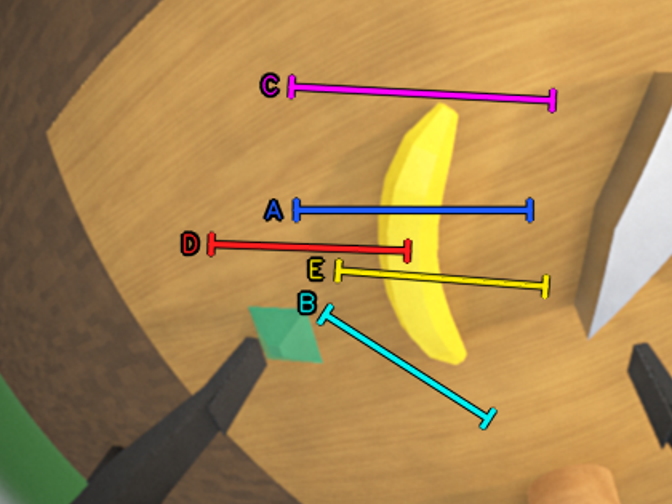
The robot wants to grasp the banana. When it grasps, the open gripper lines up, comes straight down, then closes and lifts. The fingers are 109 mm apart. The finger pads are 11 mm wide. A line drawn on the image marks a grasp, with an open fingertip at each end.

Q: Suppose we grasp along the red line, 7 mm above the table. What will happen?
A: A finger hits the banana on the way in.
